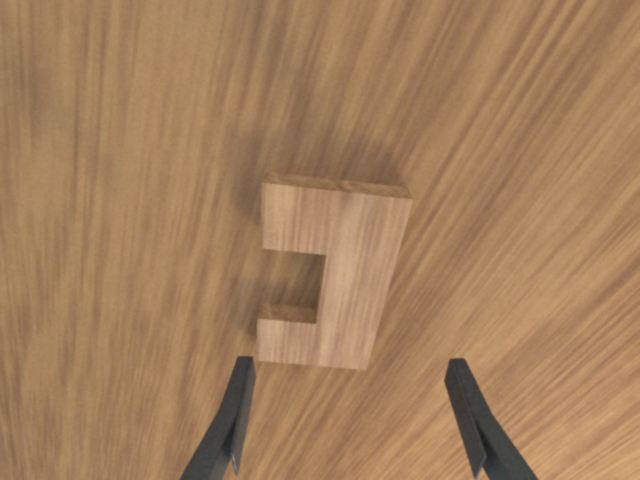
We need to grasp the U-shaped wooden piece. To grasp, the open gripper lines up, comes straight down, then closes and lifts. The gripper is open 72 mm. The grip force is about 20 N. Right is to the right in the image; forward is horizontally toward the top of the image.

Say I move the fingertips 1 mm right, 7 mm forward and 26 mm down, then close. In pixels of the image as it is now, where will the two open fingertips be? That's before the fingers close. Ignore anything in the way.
[266, 306] and [436, 307]

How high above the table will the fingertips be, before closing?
16 mm

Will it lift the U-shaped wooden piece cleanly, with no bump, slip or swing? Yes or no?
No

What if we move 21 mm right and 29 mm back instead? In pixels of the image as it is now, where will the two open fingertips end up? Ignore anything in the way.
[310, 413] and [483, 415]

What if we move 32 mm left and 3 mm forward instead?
[167, 361] and [360, 363]

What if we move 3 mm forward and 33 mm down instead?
[265, 301] and [427, 303]
